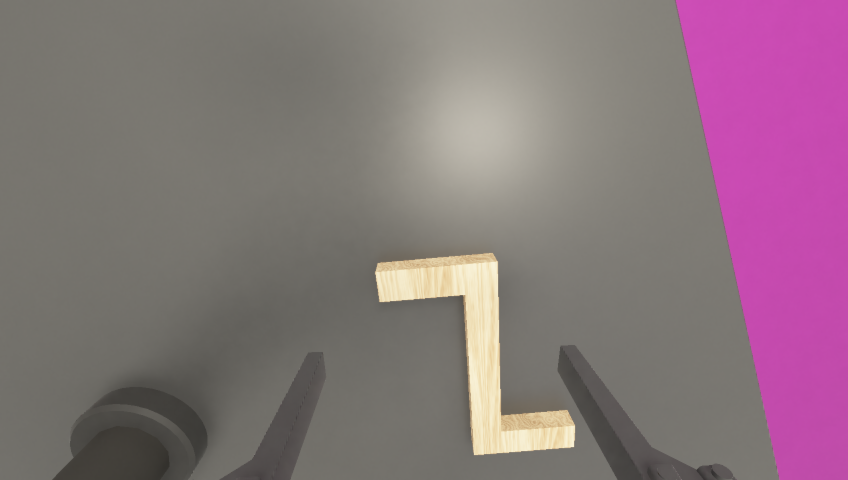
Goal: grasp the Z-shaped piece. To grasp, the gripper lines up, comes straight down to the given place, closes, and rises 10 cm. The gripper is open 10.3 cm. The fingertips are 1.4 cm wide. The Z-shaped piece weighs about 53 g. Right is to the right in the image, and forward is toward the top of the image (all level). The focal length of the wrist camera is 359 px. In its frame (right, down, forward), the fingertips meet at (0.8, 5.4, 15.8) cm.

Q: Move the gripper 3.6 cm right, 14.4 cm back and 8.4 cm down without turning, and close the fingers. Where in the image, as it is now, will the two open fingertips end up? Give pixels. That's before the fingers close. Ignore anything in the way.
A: (412, 446) and (542, 442)

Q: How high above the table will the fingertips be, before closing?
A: 0.8 cm

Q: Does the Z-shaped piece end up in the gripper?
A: No

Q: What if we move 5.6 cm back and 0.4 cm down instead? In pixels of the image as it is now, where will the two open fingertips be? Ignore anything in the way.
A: (336, 451) and (542, 445)

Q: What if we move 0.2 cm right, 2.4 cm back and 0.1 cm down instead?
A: (334, 406) and (556, 399)
